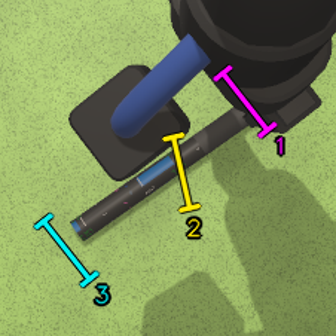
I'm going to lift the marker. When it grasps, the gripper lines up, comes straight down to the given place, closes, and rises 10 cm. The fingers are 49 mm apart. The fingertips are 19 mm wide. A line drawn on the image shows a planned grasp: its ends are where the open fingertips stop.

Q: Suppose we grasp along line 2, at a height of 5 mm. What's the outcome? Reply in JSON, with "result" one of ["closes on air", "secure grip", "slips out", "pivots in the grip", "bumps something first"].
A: {"result": "secure grip"}
